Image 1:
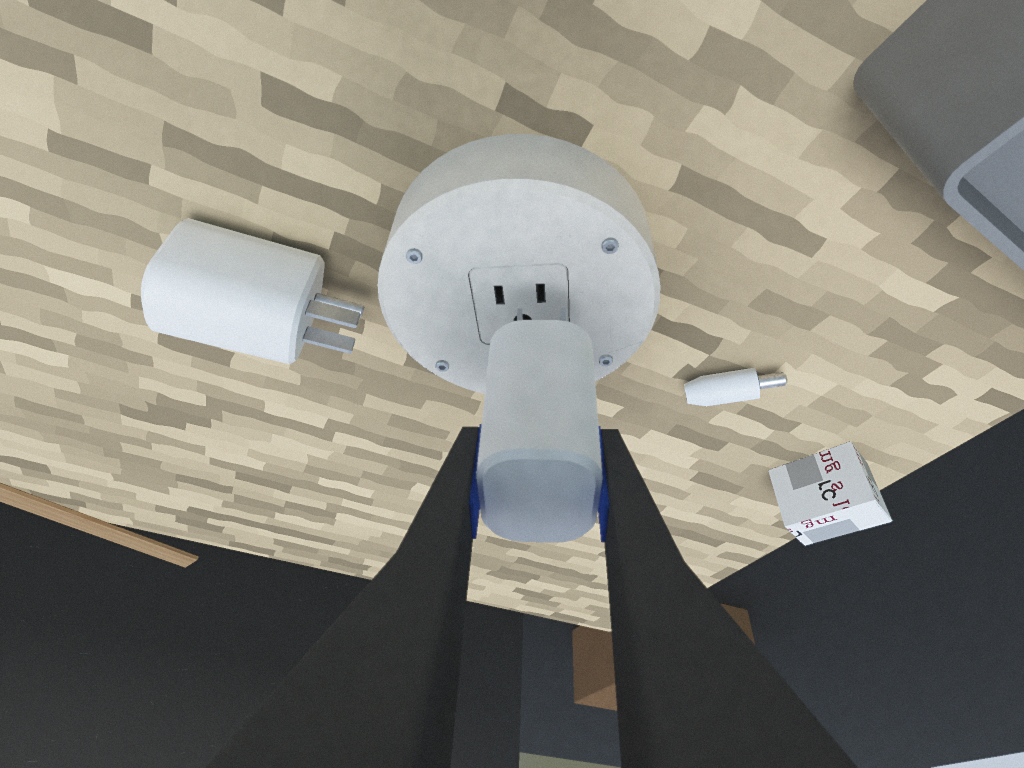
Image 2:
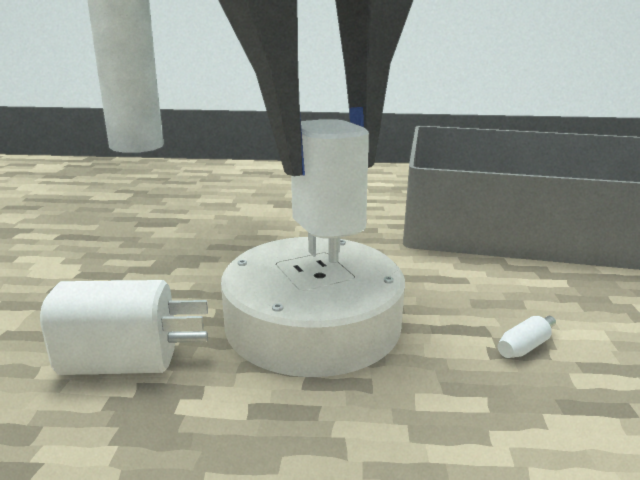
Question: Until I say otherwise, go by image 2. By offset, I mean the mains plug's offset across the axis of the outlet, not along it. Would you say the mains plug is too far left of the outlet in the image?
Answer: No
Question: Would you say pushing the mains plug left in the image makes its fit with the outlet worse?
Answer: No
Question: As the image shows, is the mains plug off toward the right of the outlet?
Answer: Yes
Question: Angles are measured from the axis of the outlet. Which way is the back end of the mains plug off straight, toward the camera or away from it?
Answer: Away from the camera, by 2°.
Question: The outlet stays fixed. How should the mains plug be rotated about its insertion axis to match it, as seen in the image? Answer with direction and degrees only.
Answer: counterclockwise 4 degrees
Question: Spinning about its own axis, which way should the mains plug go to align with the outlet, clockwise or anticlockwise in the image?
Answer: It should go anticlockwise.
